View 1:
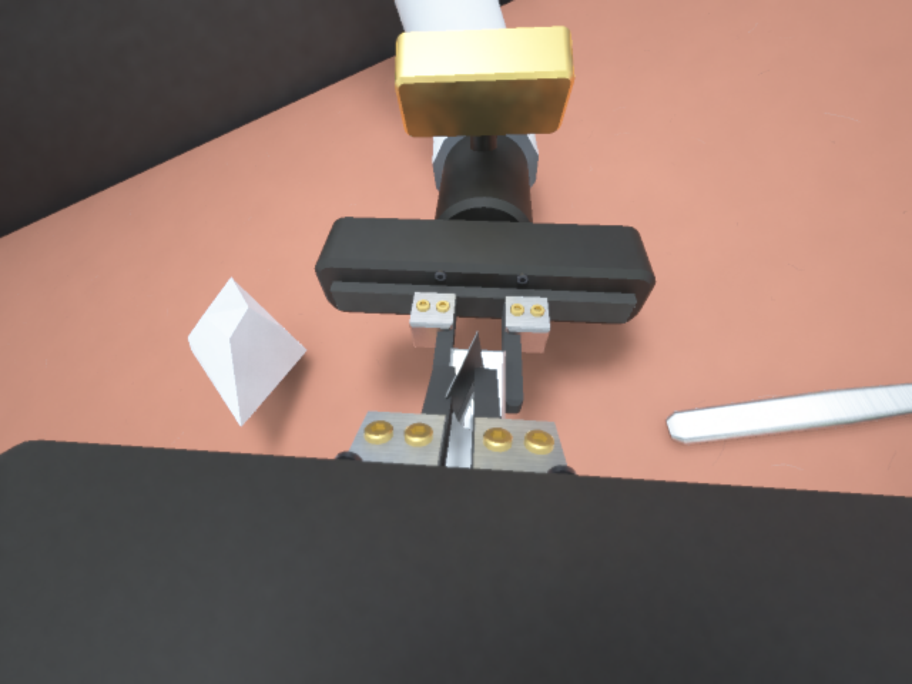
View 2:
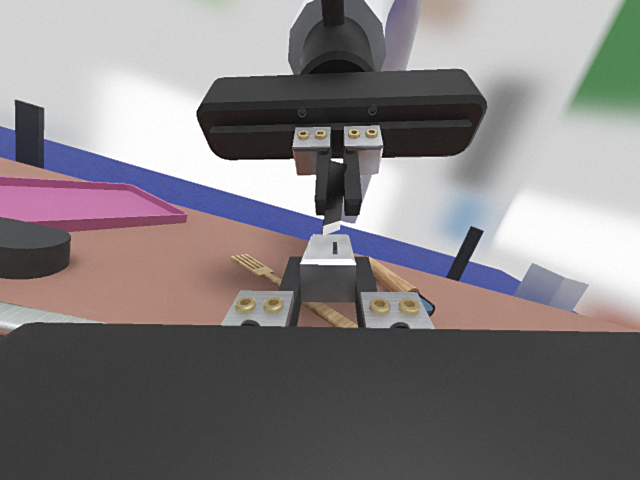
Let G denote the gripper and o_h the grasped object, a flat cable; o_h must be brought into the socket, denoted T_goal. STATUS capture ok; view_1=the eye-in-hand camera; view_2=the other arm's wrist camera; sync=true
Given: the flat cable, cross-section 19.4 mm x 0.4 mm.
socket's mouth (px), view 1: (468, 397)
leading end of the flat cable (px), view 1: (473, 397)
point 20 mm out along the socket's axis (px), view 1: (468, 377)
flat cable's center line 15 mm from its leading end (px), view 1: (468, 381)
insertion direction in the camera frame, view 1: [0.02, 0.43, 0.90]
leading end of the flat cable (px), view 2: (331, 232)
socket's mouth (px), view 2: (335, 247)
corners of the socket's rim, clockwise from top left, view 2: (333, 241), (337, 241), (337, 254), (332, 254)
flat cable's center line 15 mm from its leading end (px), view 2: (335, 196)
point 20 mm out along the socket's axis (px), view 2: (335, 199)
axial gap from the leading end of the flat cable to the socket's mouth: 6.0 mm
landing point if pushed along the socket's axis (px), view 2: (331, 246)
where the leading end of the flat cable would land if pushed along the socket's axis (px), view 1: (472, 402)
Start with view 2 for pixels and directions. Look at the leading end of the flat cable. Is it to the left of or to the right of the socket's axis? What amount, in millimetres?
left, 1.6 mm
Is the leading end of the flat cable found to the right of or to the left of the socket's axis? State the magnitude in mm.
left, 1.6 mm
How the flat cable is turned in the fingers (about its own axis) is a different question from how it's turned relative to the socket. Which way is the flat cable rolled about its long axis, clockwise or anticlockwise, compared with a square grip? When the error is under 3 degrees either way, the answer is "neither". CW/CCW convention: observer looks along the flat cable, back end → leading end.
clockwise
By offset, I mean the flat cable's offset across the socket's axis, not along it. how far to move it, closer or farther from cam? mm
closer, 1.8 mm
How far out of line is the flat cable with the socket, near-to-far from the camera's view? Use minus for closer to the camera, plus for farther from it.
+1.8 mm
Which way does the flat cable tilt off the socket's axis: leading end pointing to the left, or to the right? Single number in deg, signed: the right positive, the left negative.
-6
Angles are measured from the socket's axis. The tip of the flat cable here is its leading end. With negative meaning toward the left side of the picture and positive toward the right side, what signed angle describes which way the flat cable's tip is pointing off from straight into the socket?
-6°
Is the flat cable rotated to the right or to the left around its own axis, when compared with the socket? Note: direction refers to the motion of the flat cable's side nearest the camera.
left
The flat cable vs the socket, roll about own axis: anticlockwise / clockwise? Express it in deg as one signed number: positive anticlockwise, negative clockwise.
-21
